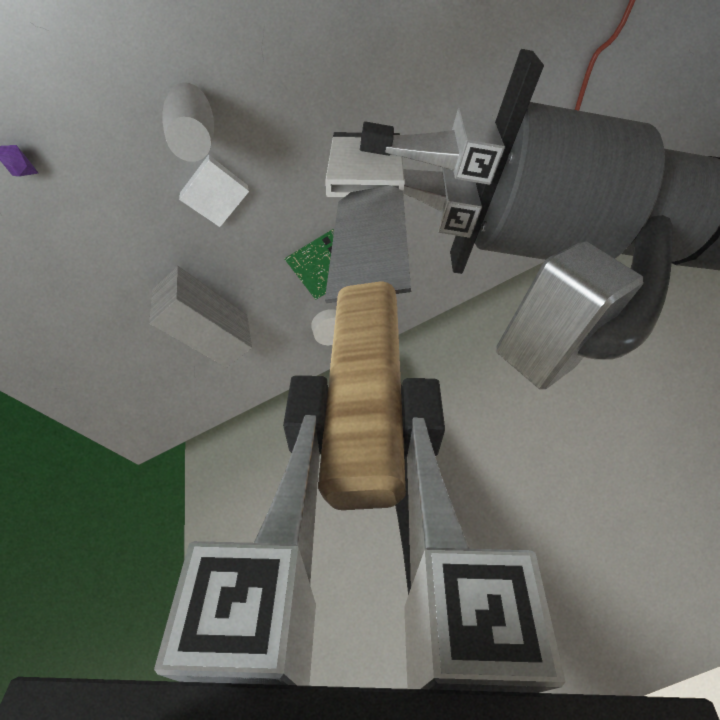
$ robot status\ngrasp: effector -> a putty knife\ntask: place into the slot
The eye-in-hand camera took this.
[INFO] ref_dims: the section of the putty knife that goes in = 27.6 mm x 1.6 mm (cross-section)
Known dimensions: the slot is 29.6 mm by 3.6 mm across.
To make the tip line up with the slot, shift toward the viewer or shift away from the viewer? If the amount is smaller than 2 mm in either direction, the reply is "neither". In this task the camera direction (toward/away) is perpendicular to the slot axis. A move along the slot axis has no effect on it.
neither

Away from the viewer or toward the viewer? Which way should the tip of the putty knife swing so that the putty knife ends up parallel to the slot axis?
Toward

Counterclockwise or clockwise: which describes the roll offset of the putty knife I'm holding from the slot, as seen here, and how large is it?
Counterclockwise, 11.3°.

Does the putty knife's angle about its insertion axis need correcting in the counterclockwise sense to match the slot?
No.

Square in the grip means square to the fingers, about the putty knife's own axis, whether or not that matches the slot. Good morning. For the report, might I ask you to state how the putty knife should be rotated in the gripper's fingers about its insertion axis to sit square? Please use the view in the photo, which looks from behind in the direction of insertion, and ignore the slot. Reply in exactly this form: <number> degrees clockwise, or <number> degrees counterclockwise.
11.3 degrees clockwise

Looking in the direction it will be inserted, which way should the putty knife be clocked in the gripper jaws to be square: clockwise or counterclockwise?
Clockwise
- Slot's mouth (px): (364, 188)
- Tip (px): (370, 189)
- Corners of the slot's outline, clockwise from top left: (330, 184), (399, 185), (398, 193), (331, 192)
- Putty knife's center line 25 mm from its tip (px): (369, 218)
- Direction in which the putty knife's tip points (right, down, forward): [0.03, -0.73, 0.69]
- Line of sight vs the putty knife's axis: 25.0°
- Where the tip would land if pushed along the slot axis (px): (370, 189)
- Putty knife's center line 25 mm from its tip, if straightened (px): (370, 219)
